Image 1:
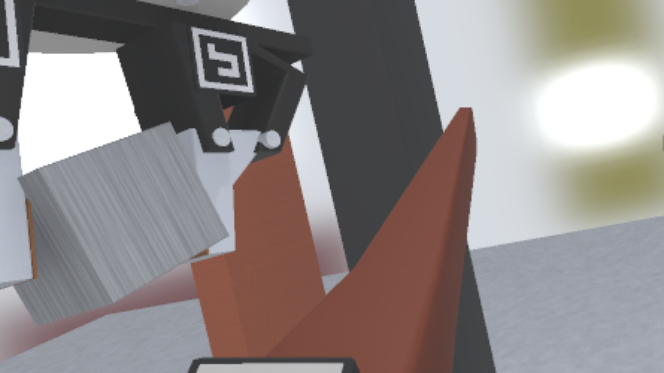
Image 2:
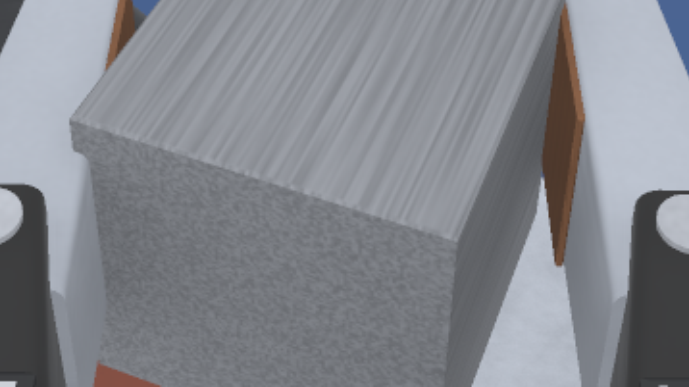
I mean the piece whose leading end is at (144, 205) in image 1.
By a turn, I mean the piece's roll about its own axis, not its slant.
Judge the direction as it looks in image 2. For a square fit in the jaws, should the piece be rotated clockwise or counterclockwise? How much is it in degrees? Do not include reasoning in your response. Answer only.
21° counterclockwise

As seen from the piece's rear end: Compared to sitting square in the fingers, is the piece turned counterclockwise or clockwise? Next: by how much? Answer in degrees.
21° clockwise

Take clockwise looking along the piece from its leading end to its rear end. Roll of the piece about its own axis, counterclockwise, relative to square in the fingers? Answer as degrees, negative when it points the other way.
21

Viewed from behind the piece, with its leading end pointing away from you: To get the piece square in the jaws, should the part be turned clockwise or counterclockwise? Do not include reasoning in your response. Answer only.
counterclockwise

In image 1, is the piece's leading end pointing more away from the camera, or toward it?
toward
